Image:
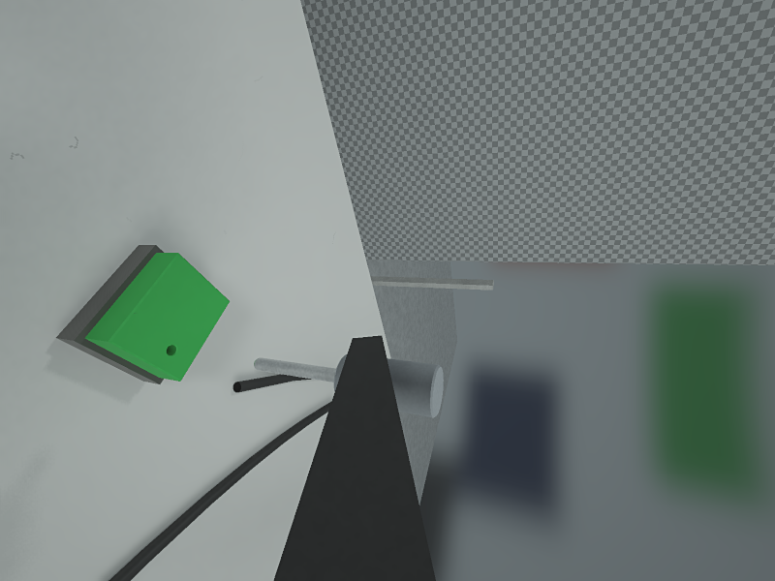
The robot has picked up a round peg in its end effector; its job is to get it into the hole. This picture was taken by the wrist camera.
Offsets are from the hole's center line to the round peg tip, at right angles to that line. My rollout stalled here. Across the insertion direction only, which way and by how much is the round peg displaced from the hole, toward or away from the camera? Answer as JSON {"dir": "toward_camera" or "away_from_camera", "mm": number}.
{"dir": "toward_camera", "mm": 9.7}

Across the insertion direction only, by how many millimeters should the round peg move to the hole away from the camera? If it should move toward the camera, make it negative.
+9.7 mm
